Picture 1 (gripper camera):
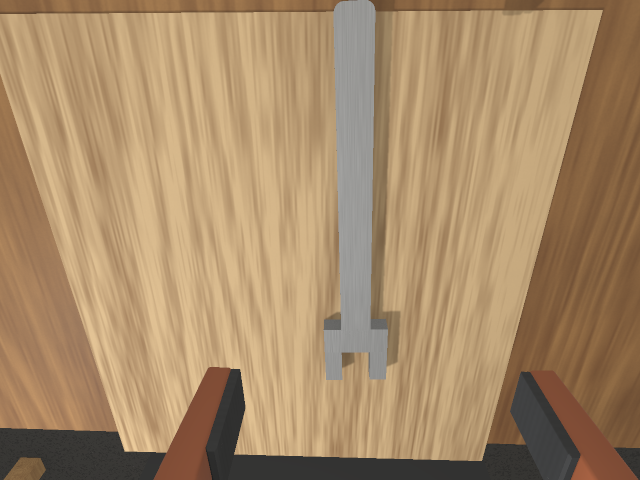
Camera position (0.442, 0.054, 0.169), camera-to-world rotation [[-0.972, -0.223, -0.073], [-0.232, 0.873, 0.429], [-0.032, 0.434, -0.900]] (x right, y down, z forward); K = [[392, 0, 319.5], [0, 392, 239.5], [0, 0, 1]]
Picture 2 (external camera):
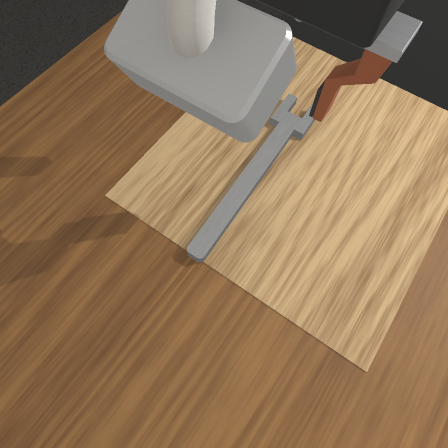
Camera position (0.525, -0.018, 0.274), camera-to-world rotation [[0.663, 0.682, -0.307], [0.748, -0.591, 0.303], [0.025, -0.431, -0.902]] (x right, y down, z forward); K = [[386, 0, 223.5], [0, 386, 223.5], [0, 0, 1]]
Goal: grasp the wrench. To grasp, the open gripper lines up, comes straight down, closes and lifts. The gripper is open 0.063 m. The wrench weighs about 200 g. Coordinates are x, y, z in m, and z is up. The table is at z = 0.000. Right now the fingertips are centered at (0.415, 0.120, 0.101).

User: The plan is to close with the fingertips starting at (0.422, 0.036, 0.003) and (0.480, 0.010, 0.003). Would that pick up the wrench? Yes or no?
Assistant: No
